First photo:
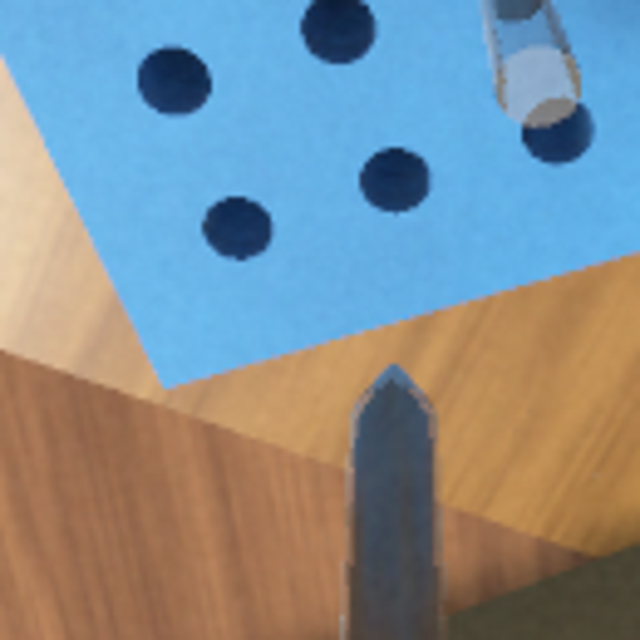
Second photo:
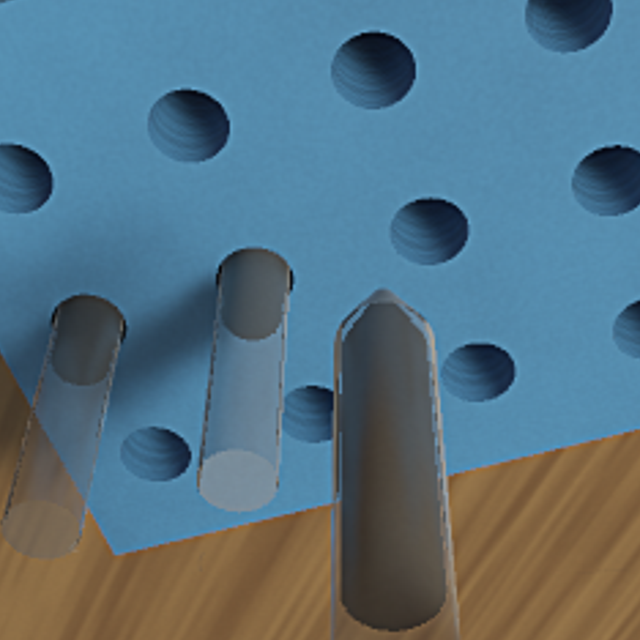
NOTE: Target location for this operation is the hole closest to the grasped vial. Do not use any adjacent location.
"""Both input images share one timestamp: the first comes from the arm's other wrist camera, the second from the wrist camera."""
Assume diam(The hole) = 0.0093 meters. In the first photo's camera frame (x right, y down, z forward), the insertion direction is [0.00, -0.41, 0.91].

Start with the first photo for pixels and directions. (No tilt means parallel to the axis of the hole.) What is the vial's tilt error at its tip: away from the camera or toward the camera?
The tip is off by 3° toward the camera.
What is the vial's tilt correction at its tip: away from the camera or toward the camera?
The tip needs 3° away from the camera.
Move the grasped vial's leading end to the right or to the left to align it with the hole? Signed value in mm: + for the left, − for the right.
-0.2
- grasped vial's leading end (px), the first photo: (393, 373)
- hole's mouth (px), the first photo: (395, 180)
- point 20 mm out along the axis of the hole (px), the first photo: (395, 256)
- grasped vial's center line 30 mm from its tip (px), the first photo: (393, 603)
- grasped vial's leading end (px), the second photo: (382, 298)
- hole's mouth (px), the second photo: (373, 71)
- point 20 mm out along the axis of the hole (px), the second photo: (376, 161)
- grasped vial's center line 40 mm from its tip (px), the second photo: (394, 619)
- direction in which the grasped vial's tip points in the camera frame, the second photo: [0.02, -0.54, 0.84]
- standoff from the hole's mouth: 43.9 mm
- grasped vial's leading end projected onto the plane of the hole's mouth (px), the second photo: (375, 71)
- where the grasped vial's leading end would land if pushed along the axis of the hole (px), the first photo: (394, 180)
